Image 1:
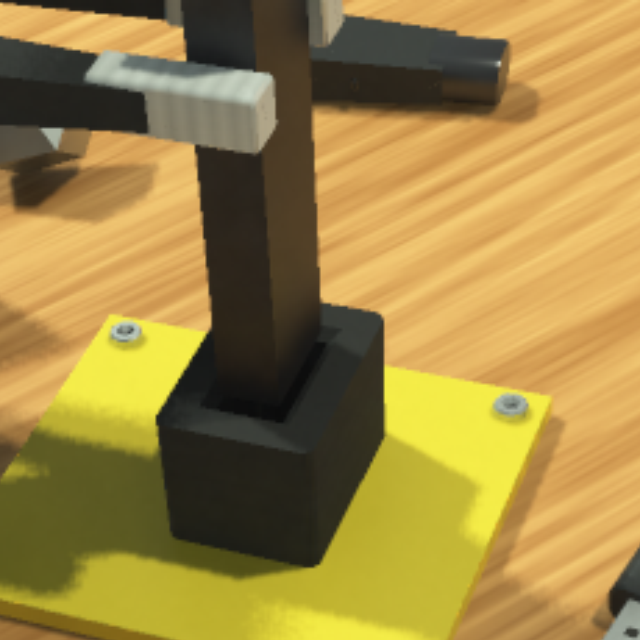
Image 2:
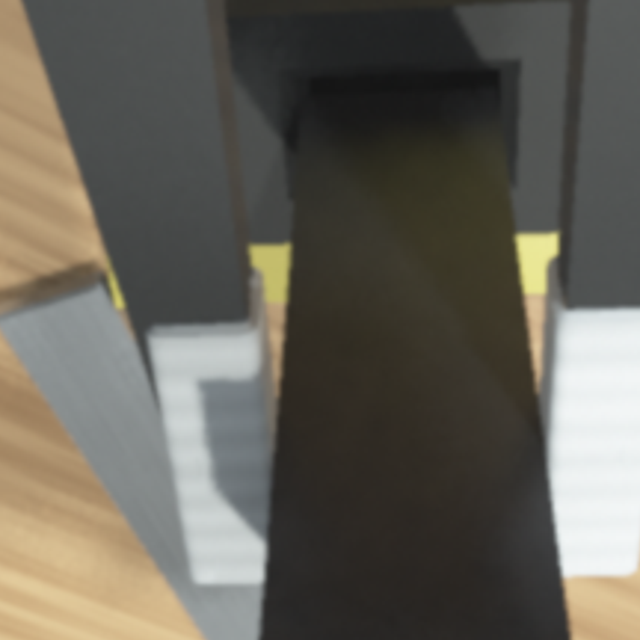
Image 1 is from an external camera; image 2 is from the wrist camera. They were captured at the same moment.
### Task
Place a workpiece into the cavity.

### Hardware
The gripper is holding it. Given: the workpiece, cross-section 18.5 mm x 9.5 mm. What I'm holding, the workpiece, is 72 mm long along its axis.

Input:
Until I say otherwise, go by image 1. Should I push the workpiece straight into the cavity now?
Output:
Yes. It's lined up and straight, so slide it straight in.

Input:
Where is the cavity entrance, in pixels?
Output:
(271, 367)

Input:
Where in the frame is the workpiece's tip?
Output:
(271, 366)

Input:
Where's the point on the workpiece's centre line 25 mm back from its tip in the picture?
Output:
(261, 221)

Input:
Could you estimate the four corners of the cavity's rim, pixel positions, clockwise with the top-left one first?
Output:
(261, 321), (327, 333), (281, 415), (214, 401)

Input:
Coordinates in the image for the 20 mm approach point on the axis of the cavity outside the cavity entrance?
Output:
(263, 253)

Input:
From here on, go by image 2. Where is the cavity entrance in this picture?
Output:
(400, 131)

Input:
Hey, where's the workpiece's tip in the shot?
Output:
(400, 132)

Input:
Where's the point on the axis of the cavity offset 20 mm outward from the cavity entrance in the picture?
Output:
(403, 244)

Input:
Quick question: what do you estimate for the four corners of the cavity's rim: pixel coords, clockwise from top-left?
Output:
(295, 85), (502, 76), (499, 176), (303, 184)

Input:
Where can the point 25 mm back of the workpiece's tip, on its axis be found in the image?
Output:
(404, 277)

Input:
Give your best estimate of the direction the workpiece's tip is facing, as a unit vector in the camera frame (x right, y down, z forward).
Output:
[0.02, -0.68, 0.73]

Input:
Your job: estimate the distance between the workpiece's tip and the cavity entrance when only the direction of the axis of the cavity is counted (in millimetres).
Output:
0.1

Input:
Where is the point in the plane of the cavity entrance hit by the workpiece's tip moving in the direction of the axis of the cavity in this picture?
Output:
(400, 131)

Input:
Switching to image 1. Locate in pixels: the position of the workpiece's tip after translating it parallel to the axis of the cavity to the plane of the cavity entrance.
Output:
(271, 367)
